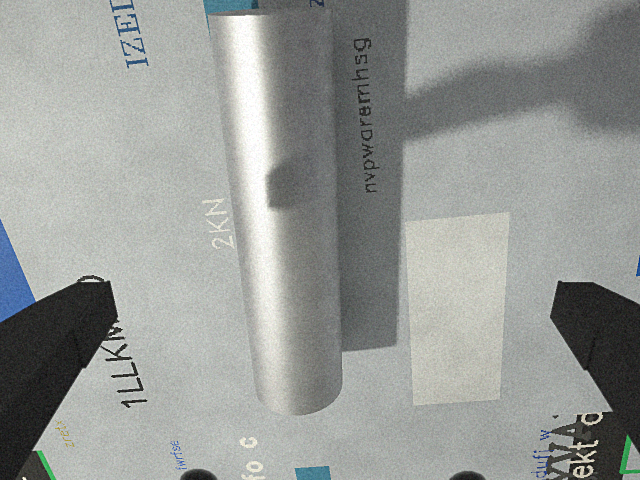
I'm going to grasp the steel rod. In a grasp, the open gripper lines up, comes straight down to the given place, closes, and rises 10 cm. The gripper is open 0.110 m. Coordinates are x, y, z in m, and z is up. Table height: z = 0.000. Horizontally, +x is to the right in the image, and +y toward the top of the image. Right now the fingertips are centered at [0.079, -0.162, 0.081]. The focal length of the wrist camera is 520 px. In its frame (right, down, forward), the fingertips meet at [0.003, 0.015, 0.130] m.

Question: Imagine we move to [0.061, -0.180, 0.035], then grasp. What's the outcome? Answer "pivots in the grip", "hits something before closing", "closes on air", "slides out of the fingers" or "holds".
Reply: slides out of the fingers

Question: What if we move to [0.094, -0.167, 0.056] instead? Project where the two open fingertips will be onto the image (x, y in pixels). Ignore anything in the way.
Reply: [198, 265] and [570, 264]

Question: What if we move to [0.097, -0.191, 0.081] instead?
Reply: [197, 385] and [599, 387]

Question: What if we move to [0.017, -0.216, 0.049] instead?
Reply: [3, 375] and [312, 376]

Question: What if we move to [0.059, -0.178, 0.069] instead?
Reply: [74, 319] and [457, 319]

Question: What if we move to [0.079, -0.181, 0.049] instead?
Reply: [161, 293] and [503, 293]

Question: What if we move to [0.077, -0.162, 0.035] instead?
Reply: [162, 222] and [495, 221]

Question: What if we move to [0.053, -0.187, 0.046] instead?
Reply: [90, 300] and [419, 300]
